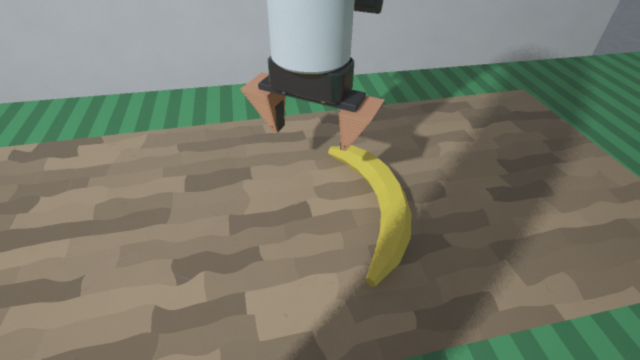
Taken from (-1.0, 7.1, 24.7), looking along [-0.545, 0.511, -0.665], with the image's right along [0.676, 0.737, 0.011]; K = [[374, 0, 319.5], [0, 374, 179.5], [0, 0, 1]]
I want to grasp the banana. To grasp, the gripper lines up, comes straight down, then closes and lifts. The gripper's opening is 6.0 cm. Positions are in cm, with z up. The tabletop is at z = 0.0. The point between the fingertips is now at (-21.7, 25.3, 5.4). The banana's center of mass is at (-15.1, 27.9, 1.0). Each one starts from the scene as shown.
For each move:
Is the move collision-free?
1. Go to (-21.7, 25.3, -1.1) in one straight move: No.
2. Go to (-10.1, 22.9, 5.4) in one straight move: Yes.
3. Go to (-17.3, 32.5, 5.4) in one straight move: Yes.
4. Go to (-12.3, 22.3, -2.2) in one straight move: No.
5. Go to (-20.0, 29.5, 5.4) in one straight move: Yes.
